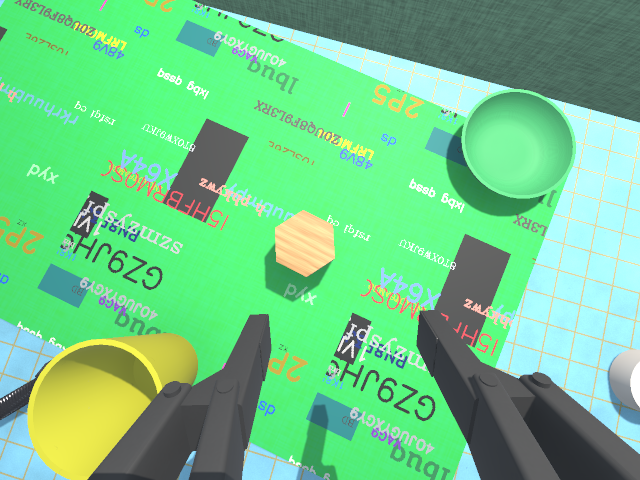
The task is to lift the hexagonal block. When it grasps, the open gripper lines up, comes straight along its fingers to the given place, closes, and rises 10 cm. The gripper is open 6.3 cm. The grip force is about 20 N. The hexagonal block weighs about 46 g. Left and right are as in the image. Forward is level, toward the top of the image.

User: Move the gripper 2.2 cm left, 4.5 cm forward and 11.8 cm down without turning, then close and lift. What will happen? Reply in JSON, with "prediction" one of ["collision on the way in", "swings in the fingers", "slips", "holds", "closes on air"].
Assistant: {"prediction": "holds"}

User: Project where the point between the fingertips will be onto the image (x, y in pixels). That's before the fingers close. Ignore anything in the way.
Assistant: (305, 248)

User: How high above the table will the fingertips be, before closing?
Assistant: 2.7 cm
